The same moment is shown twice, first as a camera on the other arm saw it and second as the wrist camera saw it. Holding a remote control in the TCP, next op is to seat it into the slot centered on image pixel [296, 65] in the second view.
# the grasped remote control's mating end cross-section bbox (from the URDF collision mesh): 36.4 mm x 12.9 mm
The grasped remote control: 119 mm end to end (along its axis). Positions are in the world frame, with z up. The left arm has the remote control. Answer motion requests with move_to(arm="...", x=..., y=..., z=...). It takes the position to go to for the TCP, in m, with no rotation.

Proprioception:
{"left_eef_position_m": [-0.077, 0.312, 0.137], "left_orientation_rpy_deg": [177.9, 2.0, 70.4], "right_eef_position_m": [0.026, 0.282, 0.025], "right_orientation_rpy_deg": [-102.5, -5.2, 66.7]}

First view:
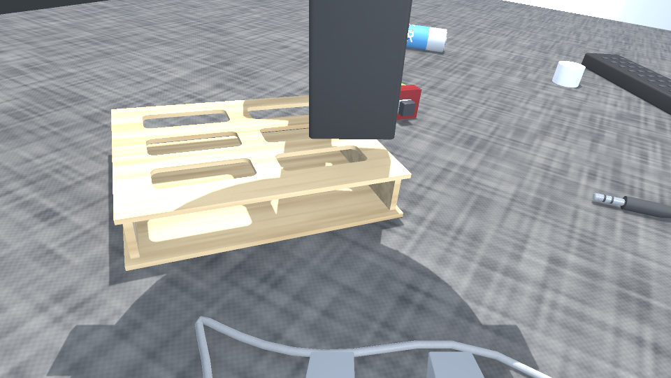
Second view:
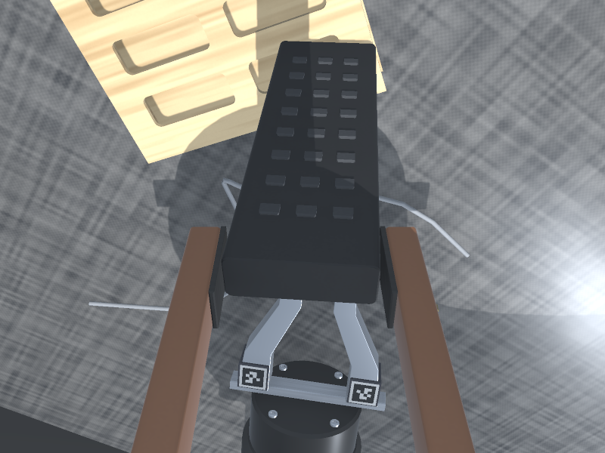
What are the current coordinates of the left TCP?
[-0.077, 0.312, 0.137]

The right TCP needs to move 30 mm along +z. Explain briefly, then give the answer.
Now at [0.026, 0.282, 0.025]
Move by [0.000, 0.000, 0.030]
x: 0.026 + 0.000 = 0.026
y: 0.282 + 0.000 = 0.282
z: 0.025 + 0.030 = 0.055
Answer: move_to(arm="right", x=0.026, y=0.282, z=0.055)
